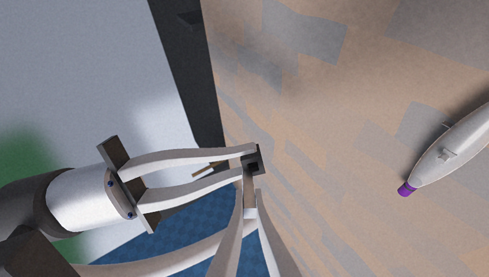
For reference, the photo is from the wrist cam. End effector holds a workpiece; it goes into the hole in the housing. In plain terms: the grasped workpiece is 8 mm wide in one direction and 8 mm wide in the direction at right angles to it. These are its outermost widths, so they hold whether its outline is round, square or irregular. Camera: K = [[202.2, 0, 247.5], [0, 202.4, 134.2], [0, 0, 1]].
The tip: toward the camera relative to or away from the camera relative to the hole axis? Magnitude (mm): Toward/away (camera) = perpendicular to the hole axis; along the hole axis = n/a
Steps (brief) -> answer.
Tip at (246, 175), hole at (253, 167)
Gap along the axis ≈ 2.7 mm
Pushed straight in, it lands at (246, 173)
Its miss has a component of 5.4 px away from the camera
Scale that way ≈ 1.06 px/mm
Offset = 5.4 / 1.06 = 5.1 mm
=> away, 5.1 mm

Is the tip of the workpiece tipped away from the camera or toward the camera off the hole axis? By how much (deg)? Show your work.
Tip at (246, 175)
30 mm back along its center line: (249, 200)
If it were straight, that would be at (249, 200)
The difference has a component of 0.0 px toward the camera
At about 1.2 px/mm, that's 0.0 / 1.2 = 0.0 mm
Its tail end leans asin(0.0 / 30) = 0° that way
=> 0°

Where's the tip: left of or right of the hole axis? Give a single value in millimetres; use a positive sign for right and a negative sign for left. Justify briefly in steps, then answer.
Tip at (246, 175), hole at (253, 167)
Gap along the axis ≈ 2.7 mm
Pushed straight in, it lands at (246, 173)
Its miss has a component of 7.3 px left
Scale that way ≈ 1.23 px/mm
Offset = 7.3 / 1.23 = 5.9 mm
=> -5.9
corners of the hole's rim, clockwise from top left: (247, 164), (257, 161), (259, 170), (249, 172)
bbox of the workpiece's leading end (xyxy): [241, 171, 252, 179]
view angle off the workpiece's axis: 34°
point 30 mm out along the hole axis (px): (256, 190)
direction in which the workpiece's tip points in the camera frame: [-0.05, -0.37, 0.93]
